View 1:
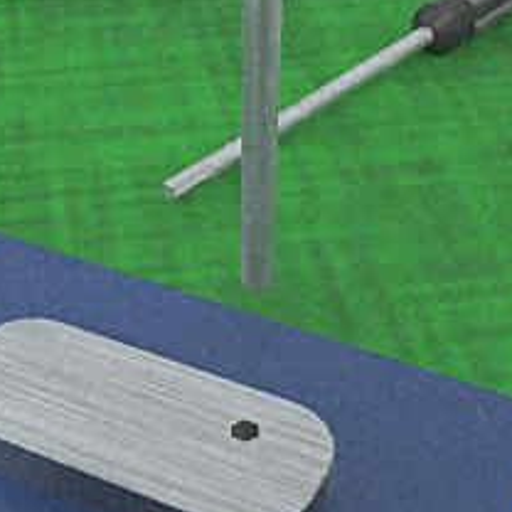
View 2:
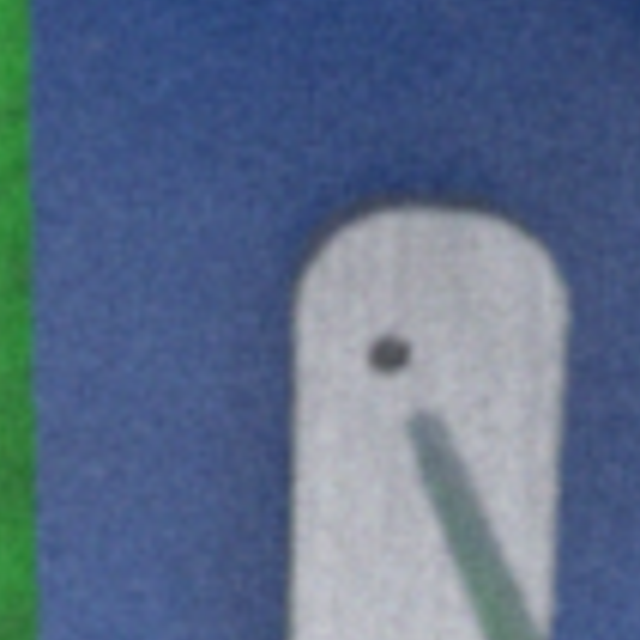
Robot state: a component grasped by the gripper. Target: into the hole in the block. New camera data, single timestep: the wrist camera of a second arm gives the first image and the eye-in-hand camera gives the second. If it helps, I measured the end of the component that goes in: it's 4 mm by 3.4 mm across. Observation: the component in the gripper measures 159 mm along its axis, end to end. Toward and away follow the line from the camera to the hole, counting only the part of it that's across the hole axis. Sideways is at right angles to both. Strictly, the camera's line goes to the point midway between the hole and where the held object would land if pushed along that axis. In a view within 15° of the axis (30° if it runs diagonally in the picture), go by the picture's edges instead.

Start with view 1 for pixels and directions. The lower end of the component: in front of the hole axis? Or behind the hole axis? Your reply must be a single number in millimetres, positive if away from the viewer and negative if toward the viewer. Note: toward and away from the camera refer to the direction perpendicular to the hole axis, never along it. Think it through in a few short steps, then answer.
View 1: tip at (257, 283), hole at (245, 430)
View 2: tip at (425, 429), hole at (388, 354)
Let g be the gap along the axis, d the offset away from view 1's camera, and s the offset to the right in view 1
s ≈ 1.2 mm
In view 1 it looks 18.1 mm out along the axis: 0.7 g + 0.72 d = 18.1
In view 2 it looks 0.6 mm across the axis (right is positive): -1.0 d - 0.06 s = 0.6
Solving: g = 26.5 mm, d = -0.7 mm
=> -0.7
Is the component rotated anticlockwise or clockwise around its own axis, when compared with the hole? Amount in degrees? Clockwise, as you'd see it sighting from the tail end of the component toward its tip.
Can't tell exactly from this view: probably between 3° clockwise and 26° anticlockwise. A closer look or another angle would help.
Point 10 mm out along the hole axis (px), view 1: (246, 378)
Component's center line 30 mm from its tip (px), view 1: (261, 55)
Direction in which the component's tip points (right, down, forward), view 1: [0.03, 0.69, 0.73]
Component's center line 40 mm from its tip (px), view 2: (498, 603)
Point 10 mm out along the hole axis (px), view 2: (400, 386)
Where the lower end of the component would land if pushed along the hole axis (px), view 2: (389, 340)
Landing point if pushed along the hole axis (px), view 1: (253, 434)
